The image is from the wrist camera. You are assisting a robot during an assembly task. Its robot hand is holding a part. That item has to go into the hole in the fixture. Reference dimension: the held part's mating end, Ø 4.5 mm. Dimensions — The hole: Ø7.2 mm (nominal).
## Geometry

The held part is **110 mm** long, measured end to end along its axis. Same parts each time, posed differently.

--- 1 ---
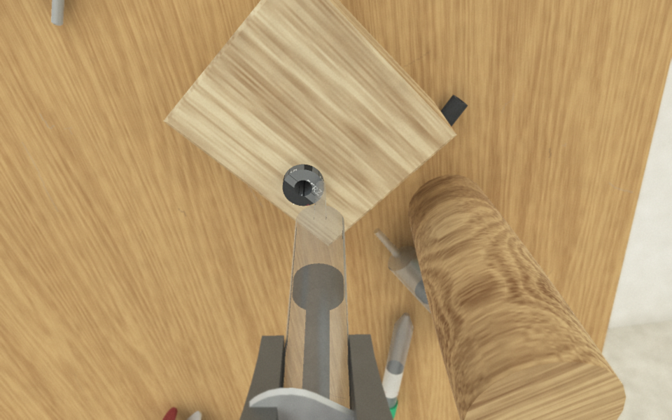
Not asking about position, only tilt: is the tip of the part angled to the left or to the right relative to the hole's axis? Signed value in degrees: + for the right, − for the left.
+1
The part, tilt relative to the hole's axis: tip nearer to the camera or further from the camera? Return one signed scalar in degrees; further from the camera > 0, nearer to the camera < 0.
-9

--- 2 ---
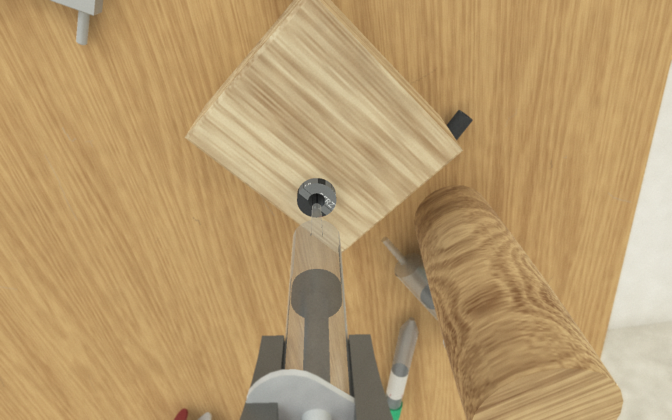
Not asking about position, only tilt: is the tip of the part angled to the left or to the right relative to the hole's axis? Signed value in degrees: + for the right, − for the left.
0
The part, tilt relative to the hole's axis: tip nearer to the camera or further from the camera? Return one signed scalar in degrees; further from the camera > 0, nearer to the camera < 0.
0

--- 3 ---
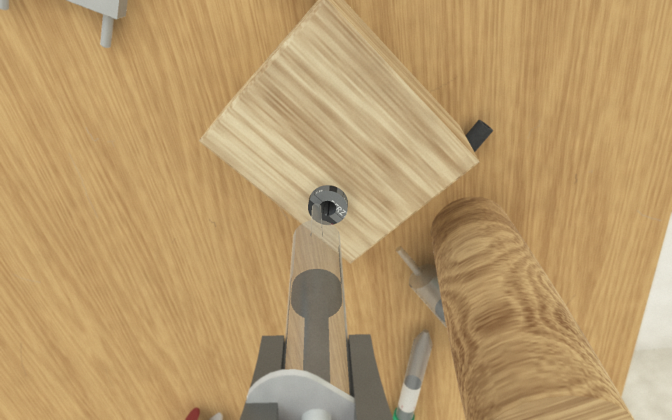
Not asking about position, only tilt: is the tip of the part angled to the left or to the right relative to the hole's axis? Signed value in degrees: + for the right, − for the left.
-4
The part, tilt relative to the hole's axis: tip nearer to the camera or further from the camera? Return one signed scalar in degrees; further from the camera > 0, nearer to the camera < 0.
0

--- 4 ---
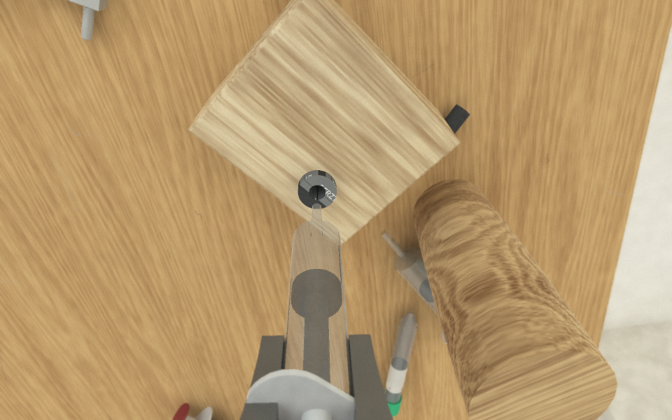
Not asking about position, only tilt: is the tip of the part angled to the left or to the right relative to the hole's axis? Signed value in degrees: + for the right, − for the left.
0
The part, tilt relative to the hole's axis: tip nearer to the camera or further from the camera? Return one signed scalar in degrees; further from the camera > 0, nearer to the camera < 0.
0

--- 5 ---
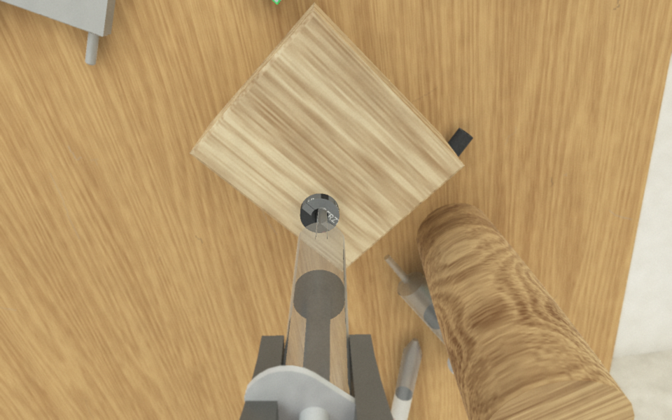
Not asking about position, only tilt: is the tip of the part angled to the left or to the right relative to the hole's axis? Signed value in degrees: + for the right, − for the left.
+2
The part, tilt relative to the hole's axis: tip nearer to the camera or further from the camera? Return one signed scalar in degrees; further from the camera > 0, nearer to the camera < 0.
-2

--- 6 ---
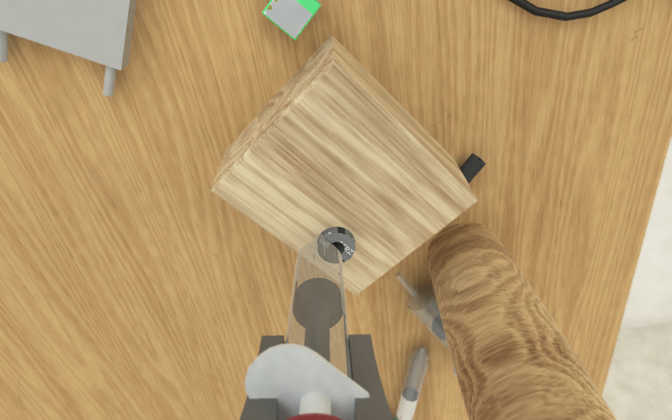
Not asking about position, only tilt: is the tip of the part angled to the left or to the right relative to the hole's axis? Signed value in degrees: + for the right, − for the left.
+1
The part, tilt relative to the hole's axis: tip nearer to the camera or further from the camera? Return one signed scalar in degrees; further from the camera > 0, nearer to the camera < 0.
+12

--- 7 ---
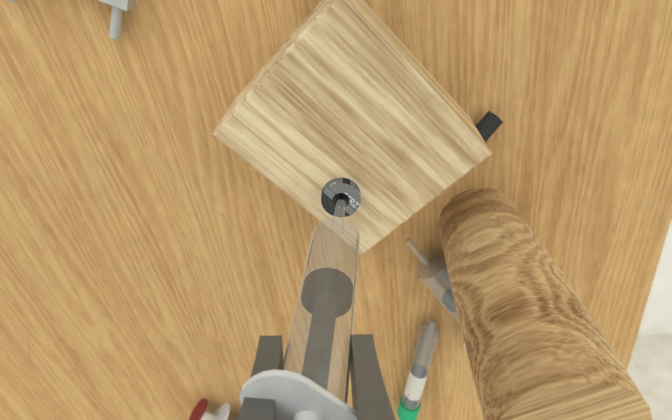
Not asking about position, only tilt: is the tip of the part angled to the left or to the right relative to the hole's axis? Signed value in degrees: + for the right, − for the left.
+4
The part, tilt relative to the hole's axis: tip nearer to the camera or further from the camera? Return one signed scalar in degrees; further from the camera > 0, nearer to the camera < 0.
-1

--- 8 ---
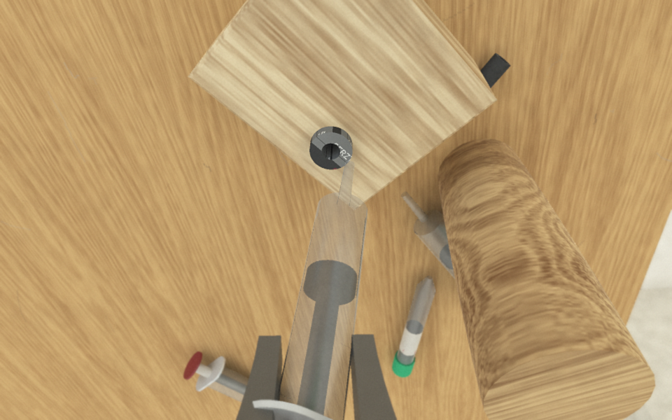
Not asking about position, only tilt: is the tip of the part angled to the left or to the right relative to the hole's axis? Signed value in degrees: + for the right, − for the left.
+6
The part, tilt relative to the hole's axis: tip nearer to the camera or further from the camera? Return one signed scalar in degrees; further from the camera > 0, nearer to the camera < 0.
-11
